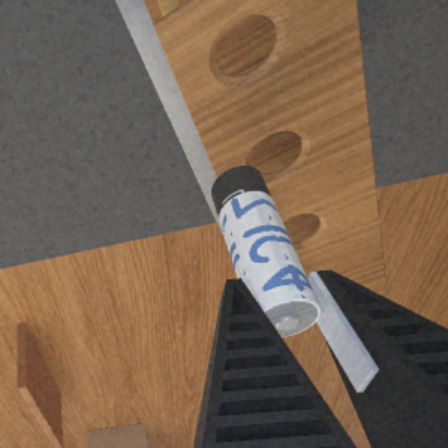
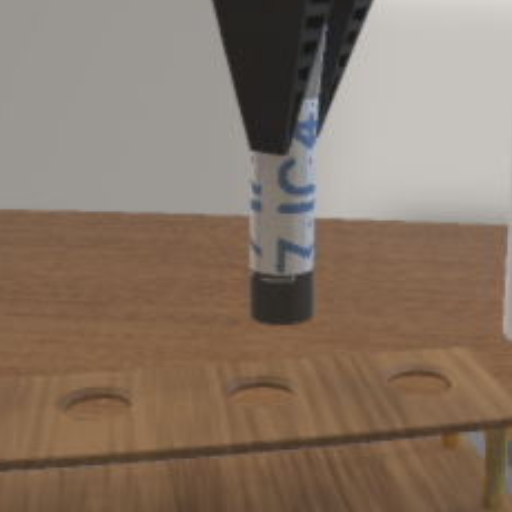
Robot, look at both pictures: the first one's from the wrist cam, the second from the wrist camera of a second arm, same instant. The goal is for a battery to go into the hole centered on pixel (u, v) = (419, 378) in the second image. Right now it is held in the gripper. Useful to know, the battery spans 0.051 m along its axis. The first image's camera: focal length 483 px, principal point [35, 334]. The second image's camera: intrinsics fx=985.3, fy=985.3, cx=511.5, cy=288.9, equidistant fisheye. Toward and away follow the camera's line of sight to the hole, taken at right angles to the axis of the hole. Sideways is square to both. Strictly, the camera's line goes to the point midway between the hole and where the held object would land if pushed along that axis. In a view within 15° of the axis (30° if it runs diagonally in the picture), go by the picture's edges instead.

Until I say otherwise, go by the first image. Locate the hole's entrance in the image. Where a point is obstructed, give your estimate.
[246, 49]

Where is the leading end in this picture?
[236, 186]

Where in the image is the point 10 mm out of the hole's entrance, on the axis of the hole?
[258, 67]

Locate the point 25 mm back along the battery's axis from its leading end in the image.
[258, 245]

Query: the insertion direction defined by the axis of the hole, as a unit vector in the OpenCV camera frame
[-0.02, -0.80, 0.60]

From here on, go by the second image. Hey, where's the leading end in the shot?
[281, 316]

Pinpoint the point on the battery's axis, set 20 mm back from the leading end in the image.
[282, 231]

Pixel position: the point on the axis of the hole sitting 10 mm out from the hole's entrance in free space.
[420, 337]

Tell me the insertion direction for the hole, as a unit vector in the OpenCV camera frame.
[-0.06, 0.95, 0.30]

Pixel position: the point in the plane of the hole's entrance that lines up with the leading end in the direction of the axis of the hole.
[282, 366]

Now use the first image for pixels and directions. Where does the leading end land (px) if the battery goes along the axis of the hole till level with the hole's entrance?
[225, 161]

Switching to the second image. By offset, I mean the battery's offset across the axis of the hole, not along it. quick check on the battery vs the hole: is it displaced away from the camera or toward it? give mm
away from the camera, 7.0 mm

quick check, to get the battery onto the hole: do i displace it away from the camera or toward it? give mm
toward the camera, 7.0 mm

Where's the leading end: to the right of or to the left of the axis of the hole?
Left

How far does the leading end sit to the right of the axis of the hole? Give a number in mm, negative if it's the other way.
-31.8

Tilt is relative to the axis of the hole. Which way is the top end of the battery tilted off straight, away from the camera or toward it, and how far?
Away from the camera, 2 degrees

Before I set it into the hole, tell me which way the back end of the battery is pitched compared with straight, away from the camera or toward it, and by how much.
Away from the camera by 2°
